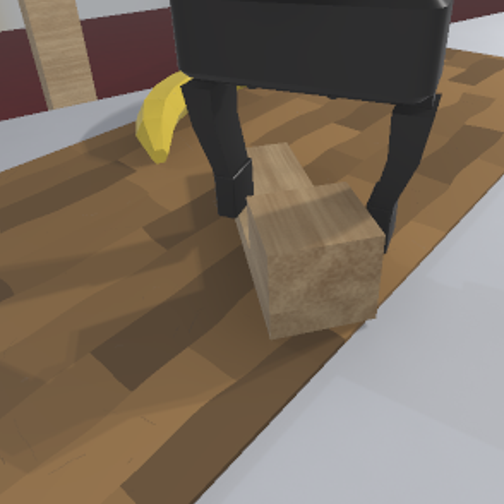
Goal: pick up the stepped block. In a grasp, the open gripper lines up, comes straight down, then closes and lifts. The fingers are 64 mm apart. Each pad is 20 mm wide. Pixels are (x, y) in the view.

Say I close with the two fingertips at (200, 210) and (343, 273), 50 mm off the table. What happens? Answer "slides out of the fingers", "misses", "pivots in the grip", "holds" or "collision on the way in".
misses
